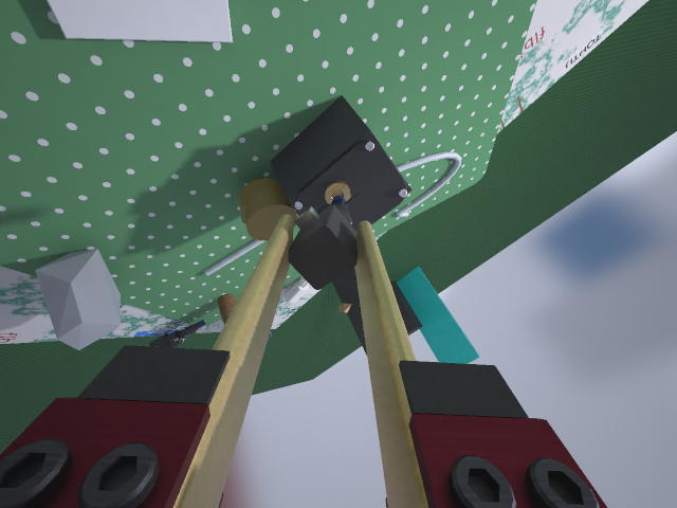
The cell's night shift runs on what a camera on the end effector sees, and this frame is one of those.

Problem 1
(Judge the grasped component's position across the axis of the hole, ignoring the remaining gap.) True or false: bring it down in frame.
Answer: True
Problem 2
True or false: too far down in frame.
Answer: False
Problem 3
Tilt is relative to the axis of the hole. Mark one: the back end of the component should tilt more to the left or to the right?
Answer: right
